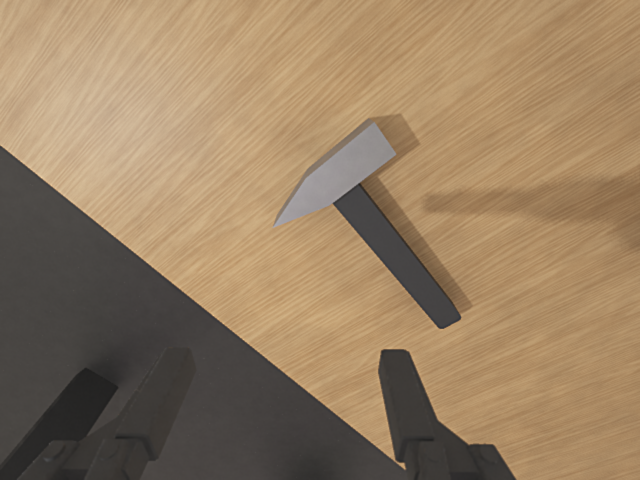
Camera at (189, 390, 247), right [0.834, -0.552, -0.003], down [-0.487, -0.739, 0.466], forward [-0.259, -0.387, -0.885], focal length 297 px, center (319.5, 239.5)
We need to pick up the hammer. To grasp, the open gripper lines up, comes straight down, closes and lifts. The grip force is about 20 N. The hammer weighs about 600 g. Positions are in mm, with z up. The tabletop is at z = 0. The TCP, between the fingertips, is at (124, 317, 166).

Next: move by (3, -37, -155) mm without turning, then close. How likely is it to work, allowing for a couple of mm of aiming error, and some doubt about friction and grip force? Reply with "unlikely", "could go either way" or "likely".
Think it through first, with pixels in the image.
Open fingertips: (290, 240) and (371, 241)
Their height above the table: 11 mm
Way in: a finger hits the hammer at (385, 240).
Answer: unlikely
